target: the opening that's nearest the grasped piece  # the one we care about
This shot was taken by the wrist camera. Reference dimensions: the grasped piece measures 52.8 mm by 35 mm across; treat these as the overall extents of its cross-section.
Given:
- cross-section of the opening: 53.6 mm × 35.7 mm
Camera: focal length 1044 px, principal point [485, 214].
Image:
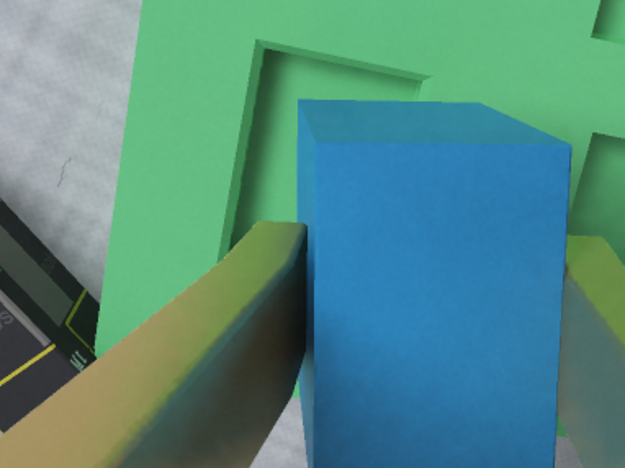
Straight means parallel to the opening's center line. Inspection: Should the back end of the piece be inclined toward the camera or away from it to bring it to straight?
The back end should be inclined 8° away from the camera.
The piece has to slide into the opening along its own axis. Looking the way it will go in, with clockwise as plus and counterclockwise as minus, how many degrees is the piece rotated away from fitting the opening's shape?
-10°
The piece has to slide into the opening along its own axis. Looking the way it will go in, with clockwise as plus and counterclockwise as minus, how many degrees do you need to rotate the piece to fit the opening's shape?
+10°
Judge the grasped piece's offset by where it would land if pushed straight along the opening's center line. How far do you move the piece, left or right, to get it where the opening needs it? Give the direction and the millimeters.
13.4 mm left
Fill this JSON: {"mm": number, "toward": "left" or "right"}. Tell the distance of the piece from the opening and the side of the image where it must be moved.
{"mm": 13.4, "toward": "left"}
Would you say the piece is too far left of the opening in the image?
No
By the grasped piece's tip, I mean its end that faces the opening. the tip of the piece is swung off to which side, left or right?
left
